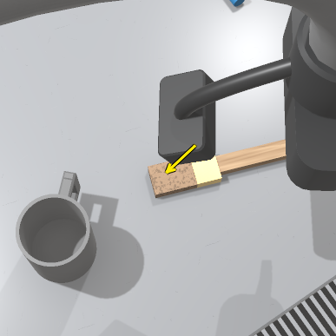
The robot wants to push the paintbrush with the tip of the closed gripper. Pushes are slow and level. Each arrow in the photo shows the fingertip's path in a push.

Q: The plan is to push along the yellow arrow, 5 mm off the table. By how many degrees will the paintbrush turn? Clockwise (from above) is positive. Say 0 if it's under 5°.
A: -11
